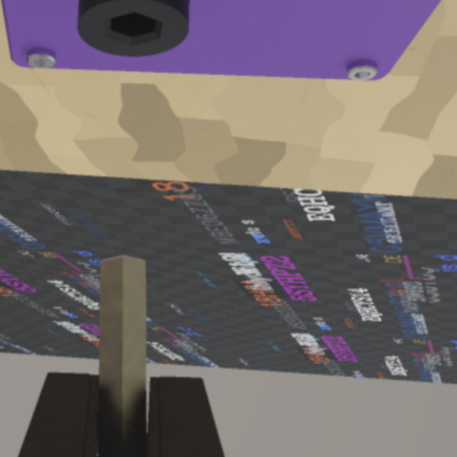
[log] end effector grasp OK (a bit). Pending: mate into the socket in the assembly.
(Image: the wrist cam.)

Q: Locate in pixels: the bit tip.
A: x=122, y=263

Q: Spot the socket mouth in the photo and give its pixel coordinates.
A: x=132, y=29

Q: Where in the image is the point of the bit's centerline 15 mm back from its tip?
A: x=122, y=373

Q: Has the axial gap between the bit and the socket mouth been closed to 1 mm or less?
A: no

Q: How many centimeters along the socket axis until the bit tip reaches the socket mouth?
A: 3.31 cm

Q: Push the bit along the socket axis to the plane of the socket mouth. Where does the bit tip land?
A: x=132, y=33

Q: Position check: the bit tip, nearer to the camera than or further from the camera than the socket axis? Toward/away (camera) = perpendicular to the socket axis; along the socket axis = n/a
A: further

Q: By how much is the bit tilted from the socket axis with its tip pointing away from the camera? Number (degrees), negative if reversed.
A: +7

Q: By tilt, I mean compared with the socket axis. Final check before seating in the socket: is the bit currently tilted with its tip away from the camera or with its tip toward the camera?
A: It is tilted with its tip 7° away from the camera.

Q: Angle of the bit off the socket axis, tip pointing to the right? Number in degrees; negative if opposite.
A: -2
